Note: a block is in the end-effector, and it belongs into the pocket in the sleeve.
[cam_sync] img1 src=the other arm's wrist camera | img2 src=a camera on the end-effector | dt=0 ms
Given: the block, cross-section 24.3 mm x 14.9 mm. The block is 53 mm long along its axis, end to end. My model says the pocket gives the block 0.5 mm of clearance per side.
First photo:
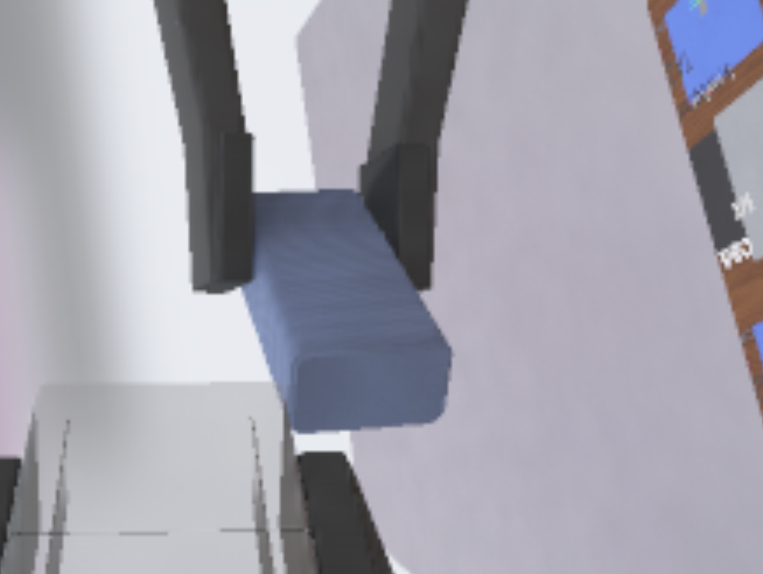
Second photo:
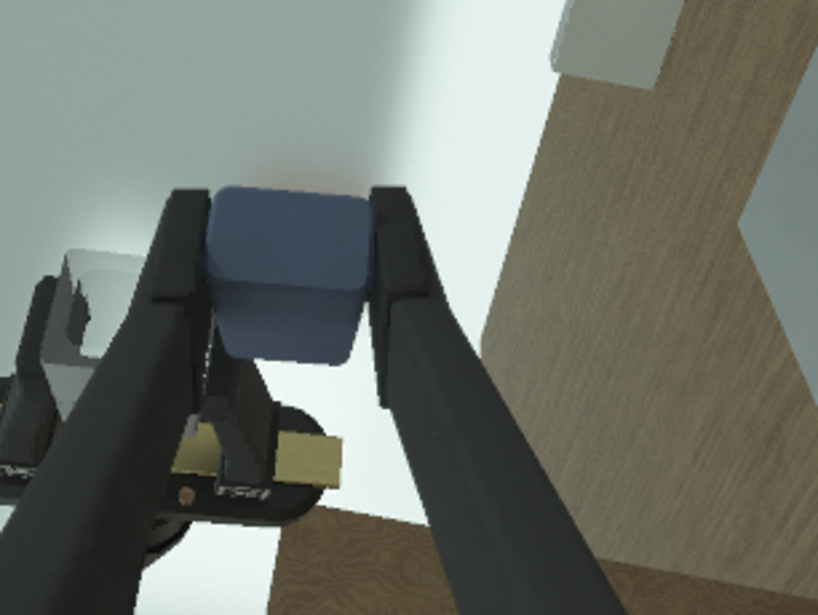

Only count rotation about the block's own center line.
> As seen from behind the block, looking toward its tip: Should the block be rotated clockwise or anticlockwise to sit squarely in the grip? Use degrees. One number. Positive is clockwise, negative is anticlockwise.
-6

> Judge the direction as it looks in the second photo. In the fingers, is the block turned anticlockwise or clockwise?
Clockwise

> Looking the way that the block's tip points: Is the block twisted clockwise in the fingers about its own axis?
Yes
